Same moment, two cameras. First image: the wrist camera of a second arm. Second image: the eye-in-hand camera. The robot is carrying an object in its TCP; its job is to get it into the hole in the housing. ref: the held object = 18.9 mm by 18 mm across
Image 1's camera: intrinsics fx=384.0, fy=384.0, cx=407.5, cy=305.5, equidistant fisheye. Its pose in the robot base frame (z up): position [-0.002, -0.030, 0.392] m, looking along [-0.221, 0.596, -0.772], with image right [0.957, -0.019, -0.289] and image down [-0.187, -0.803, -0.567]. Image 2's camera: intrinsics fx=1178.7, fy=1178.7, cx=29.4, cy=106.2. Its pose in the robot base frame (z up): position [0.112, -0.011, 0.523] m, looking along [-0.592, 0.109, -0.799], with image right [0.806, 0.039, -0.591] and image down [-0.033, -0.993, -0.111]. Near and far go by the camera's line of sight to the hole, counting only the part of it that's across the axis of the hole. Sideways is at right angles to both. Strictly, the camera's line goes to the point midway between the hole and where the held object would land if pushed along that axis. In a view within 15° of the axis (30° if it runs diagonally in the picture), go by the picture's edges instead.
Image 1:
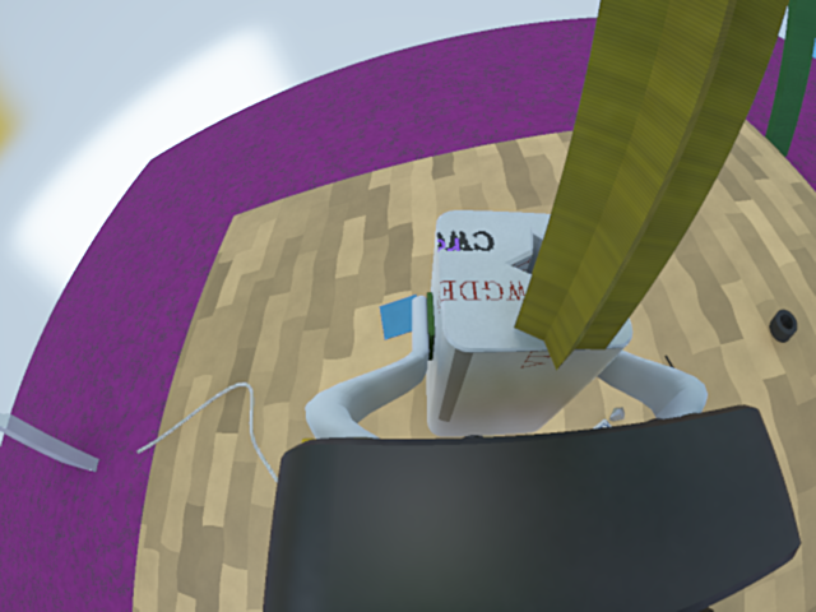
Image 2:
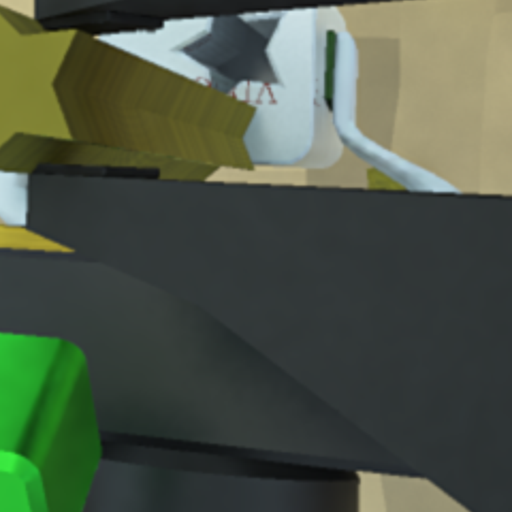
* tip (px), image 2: (213, 138)
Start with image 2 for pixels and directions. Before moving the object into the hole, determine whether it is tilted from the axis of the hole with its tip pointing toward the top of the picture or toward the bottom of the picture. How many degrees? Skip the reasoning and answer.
1 degree down
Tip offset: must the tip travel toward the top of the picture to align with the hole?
yes
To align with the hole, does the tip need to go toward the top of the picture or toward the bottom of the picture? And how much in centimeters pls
1.64 cm up
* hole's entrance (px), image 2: (233, 50)
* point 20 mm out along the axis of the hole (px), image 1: (585, 196)
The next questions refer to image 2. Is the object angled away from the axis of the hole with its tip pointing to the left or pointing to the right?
right
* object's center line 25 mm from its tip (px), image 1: (606, 234)
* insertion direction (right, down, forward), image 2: [0.34, 0.06, 0.94]
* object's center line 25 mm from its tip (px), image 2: (179, 129)
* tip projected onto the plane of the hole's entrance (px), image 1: (559, 328)
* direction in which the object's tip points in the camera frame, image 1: [0.04, 0.57, 0.82]
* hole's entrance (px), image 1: (556, 264)
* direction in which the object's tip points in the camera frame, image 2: [0.37, 0.08, 0.92]
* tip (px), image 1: (561, 326)
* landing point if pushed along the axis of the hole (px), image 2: (214, 138)
